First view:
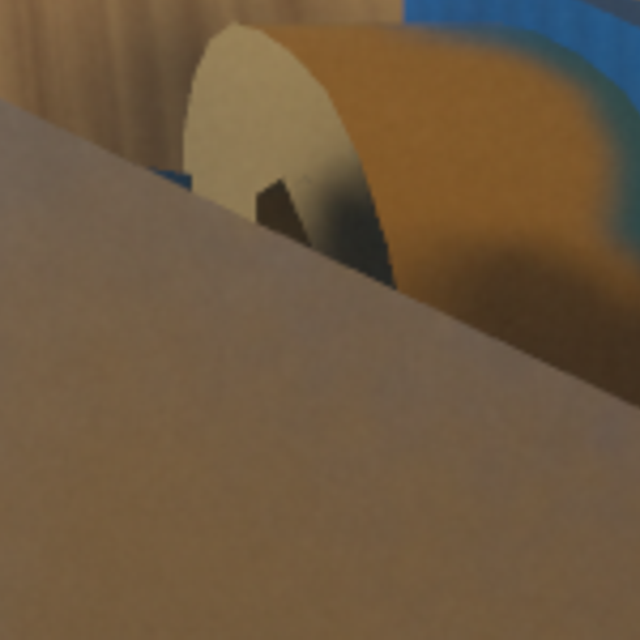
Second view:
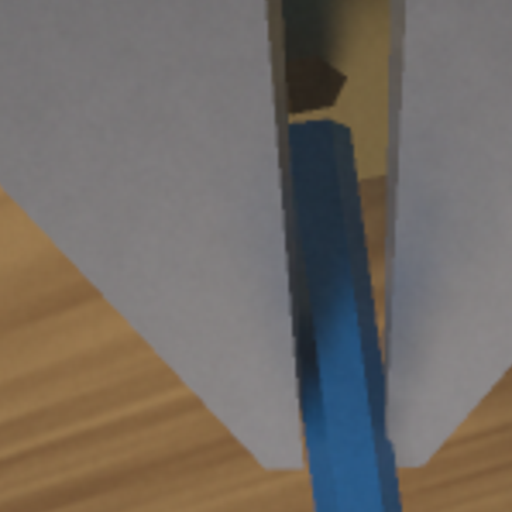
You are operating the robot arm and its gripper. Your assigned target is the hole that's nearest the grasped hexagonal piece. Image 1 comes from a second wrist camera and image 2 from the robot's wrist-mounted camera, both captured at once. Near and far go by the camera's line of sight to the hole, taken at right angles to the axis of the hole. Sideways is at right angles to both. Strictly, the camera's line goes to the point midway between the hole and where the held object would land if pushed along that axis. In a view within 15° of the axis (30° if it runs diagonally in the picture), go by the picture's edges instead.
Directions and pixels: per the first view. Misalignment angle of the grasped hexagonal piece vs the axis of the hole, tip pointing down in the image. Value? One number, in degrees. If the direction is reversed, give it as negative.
8
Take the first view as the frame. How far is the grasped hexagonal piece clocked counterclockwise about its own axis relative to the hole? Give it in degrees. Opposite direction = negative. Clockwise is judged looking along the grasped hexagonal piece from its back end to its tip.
-11
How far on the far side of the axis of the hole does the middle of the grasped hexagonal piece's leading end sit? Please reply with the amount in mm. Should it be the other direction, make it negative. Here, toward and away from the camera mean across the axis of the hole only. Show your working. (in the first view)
The first view: tip at [190, 249], hole at [284, 264]
The second view: tip at [307, 133], hole at [303, 85]
Let g be the gap along the axis, d the offset away from the first view's camera, and s the offset downward in the first view
s ≈ -0.6 mm
In the first view it looks 4.0 mm out along the axis: 0.94 g + 0.34 d = 4.0
In the second view it looks 0.0 mm across the axis (right is positive): 0.5 d + 0.87 s = 0.0
Solving: g = 3.9 mm, d = 1.0 mm
Answer: 1.0
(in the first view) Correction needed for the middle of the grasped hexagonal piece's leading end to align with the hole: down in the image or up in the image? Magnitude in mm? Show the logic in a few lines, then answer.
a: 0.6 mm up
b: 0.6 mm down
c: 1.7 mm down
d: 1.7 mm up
Tip at [190, 249], hole at [284, 264]
Gap along the axis ≈ 3.8 mm
Pushed straight in, it lands at [274, 249]
Its miss has a component of 14.9 px up in the image
Scale that way ≈ 24.83 px/mm
Offset = 14.9 / 24.83 = 0.6 mm
Answer: b
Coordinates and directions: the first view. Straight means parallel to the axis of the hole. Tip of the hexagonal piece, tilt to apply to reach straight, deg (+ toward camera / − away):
-19°
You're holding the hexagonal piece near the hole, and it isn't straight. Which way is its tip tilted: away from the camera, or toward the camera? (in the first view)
toward
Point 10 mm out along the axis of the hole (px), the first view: [61, 264]
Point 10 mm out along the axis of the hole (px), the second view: [312, 187]
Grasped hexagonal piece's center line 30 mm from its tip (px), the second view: [356, 492]
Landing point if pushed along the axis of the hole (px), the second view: [304, 95]
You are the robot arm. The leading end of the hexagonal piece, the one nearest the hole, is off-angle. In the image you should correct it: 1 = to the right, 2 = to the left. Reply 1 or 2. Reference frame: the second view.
1
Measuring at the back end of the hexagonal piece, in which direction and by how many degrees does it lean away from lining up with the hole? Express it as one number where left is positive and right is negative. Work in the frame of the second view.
-3°
